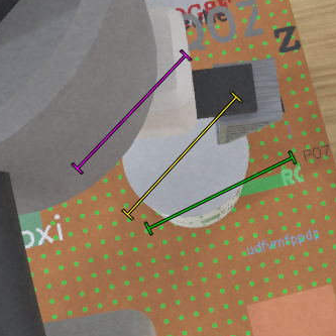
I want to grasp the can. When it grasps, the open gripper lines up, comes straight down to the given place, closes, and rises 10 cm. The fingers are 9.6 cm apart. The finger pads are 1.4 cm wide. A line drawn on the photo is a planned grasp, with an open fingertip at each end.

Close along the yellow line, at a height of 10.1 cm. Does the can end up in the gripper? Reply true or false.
true
